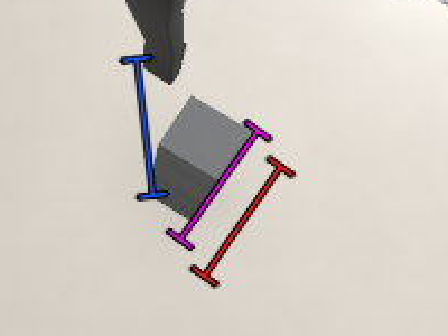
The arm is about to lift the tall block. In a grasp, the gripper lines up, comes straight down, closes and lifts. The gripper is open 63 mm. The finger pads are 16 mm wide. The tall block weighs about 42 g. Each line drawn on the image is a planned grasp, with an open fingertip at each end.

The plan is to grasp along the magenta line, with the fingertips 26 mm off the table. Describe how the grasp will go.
It's held firmly, and lifts cleanly.
